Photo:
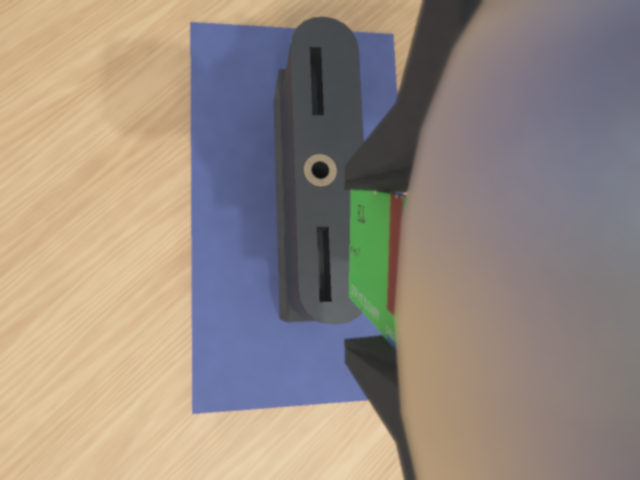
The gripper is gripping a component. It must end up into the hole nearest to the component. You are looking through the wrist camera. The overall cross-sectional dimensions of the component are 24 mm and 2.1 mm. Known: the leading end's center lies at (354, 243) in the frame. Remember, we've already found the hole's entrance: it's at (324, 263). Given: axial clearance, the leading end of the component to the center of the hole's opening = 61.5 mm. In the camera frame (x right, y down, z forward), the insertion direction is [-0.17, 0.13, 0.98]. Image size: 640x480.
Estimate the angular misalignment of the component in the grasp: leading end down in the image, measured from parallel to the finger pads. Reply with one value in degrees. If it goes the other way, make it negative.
-8

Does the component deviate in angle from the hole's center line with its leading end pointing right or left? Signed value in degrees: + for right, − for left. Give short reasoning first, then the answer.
Leading end at (354, 243)
20 mm back along its center line: (382, 260)
If it were straight, that would be at (381, 229)
The difference has a component of 1.7 px right
At about 5.47 px/mm, that's 1.7 / 5.47 = 0.3 mm
Its rear end leans asin(0.3 / 20) = 1° that way, so its leading end points left
So: -1

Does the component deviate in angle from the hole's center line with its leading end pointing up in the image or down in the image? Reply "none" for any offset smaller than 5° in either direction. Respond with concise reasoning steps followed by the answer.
Leading end at (354, 243)
20 mm back along its center line: (382, 260)
If it were straight, that would be at (381, 229)
The difference has a component of 30.5 px down in the image
At about 5.63 px/mm, that's 30.5 / 5.63 = 5.4 mm
Its rear end leans asin(5.4 / 20) = 16° that way, so its leading end points up in the image
So: Up

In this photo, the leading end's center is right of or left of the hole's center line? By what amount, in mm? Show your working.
Leading end at (354, 243), hole at (324, 263)
Gap along the axis ≈ 61.5 mm
Pushed straight in, it lands at (311, 264)
Its miss has a component of 12.2 px left
Scale that way ≈ 2.85 px/mm
Offset = 12.2 / 2.85 = 4.3 mm
So: 4.3 mm left

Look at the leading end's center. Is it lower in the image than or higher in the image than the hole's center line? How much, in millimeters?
0.2 mm lower

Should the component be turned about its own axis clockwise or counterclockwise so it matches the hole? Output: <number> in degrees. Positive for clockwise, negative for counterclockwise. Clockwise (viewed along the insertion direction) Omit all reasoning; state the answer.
0

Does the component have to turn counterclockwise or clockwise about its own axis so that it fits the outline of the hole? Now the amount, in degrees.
0°

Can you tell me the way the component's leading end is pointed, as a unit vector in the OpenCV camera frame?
[-0.18, -0.15, 0.97]

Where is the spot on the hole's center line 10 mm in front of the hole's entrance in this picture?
(329, 261)

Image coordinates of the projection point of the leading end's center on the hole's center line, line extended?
(373, 242)
